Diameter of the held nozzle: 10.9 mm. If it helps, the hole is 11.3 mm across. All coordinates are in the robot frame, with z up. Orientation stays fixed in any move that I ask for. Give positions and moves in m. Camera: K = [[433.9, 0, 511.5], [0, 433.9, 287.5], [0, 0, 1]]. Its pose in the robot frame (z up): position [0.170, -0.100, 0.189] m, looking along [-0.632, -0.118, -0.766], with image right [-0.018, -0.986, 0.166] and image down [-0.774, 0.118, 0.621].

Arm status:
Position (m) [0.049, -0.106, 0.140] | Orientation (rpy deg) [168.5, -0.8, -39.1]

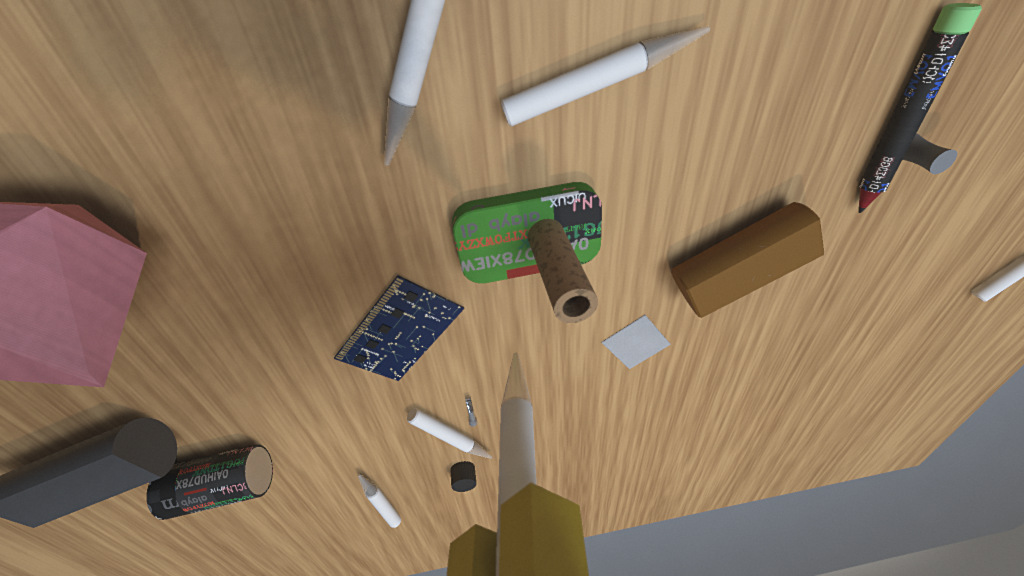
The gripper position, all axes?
[0.049, -0.106, 0.140]
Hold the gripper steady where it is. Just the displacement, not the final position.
[0.000, 0.000, 0.000]
